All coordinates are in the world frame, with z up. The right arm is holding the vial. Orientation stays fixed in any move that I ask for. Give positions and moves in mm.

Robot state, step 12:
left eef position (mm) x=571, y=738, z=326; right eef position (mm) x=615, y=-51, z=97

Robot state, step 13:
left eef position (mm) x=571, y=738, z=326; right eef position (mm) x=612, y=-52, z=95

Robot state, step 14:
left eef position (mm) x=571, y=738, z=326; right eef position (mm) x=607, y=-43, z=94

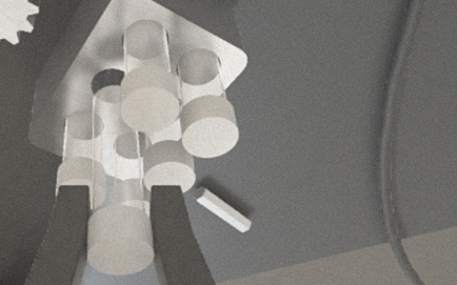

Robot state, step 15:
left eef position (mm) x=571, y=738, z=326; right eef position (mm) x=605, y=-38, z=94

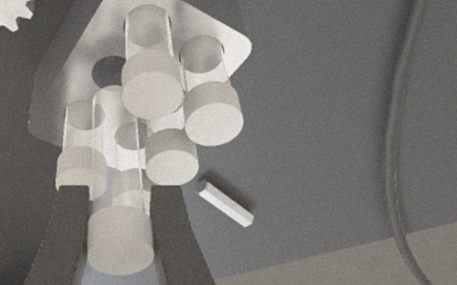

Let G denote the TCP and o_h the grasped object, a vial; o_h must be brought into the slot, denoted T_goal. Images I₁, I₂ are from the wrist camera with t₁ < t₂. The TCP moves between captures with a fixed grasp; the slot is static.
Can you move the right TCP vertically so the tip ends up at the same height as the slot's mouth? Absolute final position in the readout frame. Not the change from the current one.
x=605, y=-38, z=79
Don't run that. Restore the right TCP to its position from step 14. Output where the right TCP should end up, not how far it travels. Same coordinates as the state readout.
x=607, y=-43, z=94
